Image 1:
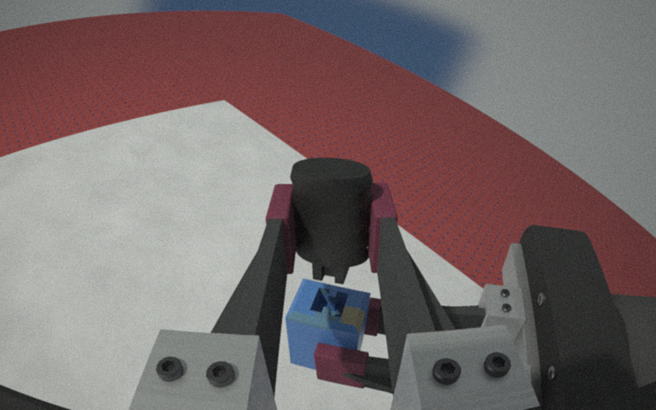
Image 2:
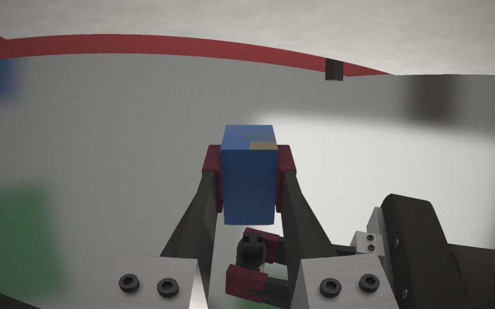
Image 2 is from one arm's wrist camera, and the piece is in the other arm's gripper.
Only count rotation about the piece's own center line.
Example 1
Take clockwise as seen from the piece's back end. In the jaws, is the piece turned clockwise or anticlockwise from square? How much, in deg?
15.5° clockwise

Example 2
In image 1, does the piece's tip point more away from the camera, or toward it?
away
